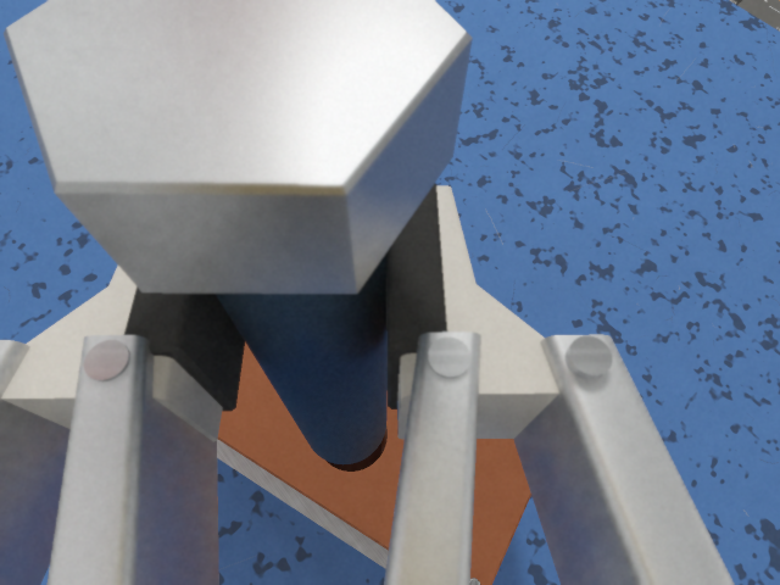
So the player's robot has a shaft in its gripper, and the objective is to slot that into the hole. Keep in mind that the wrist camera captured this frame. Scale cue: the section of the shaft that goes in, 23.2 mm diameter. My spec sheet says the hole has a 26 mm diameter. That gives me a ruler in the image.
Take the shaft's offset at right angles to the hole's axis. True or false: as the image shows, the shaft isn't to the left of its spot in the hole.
False

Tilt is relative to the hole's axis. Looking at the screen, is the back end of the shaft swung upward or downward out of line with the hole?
upward

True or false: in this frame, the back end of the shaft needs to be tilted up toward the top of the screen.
False

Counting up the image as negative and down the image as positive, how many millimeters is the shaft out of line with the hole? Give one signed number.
+2 mm

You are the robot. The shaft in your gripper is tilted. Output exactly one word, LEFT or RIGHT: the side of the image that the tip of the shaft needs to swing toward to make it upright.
LEFT

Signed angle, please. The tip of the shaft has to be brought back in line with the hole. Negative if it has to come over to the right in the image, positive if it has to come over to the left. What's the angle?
3°

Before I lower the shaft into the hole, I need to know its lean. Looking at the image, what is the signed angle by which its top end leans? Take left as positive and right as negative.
3°
